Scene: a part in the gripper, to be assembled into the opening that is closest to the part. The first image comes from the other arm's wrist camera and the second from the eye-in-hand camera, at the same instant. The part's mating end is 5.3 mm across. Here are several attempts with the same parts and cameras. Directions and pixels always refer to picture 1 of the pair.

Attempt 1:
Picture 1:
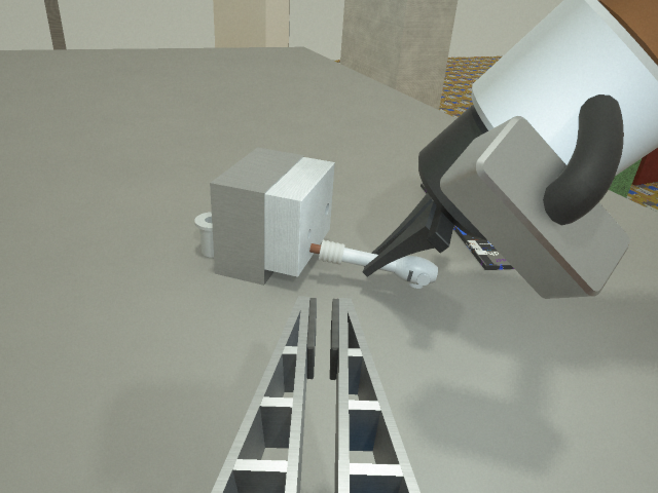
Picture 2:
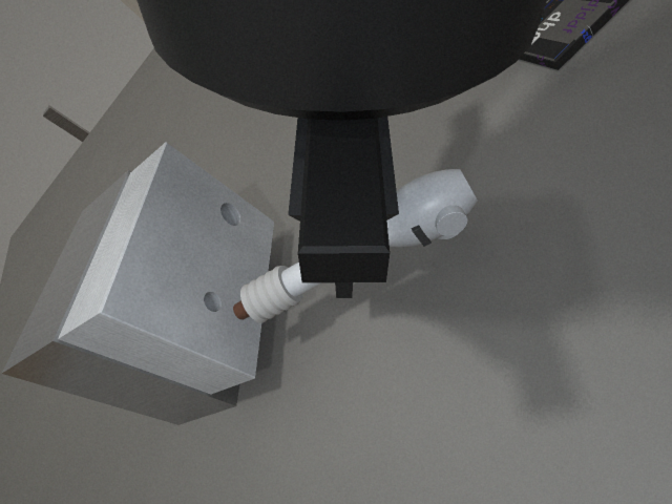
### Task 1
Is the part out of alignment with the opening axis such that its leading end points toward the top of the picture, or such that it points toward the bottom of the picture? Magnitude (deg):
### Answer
0 degrees

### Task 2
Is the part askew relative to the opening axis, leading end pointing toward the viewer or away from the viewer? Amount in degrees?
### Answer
toward, 11 degrees
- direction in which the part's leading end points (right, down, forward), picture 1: [-0.98, -0.21, 0.03]

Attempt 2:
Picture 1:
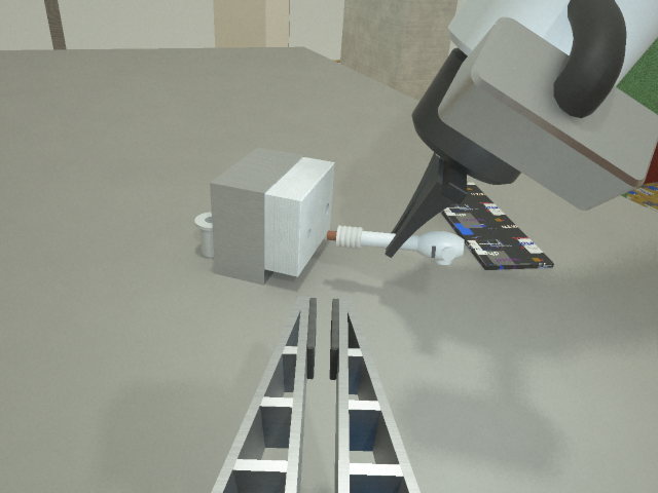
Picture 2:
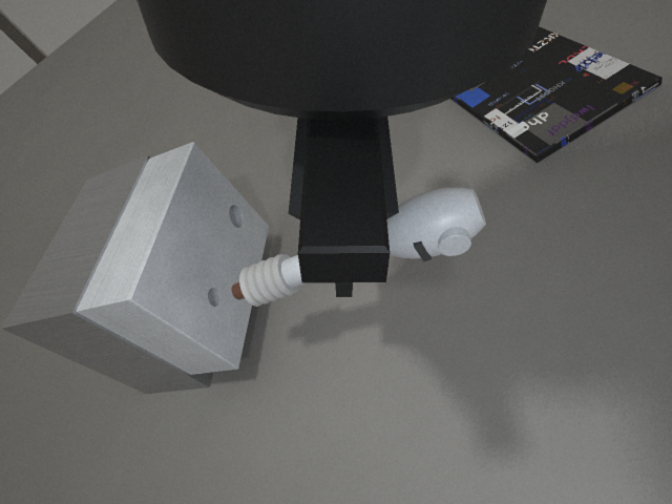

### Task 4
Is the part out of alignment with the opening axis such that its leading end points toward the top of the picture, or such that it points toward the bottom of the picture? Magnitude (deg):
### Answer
down, 6 degrees

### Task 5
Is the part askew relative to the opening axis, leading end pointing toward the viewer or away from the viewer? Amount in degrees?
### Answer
toward, 2 degrees
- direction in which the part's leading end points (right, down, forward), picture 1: [-0.98, -0.10, 0.19]

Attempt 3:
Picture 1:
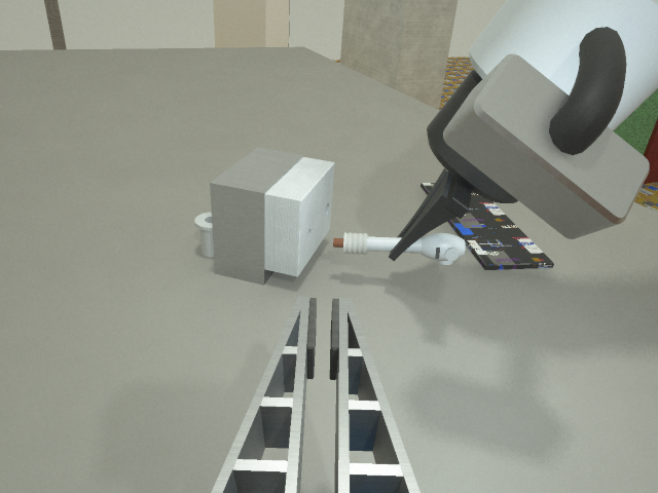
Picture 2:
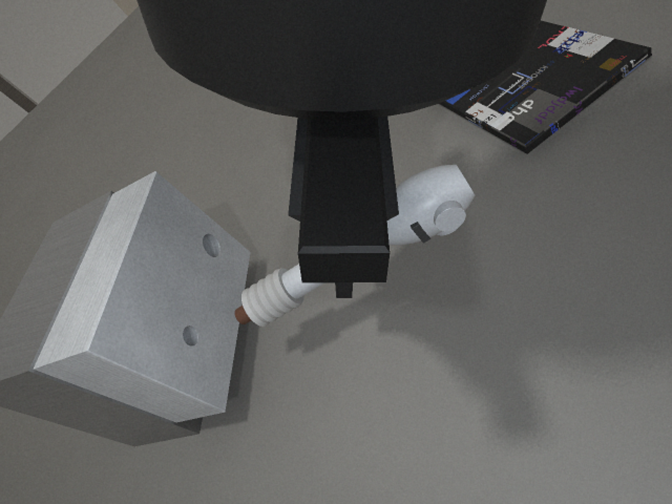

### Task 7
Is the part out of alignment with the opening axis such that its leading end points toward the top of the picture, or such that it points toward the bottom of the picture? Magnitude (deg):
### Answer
down, 9 degrees

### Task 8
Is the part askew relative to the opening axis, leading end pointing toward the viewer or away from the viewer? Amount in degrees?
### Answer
toward, 8 degrees
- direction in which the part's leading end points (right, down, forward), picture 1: [-1.00, -0.04, 0.09]
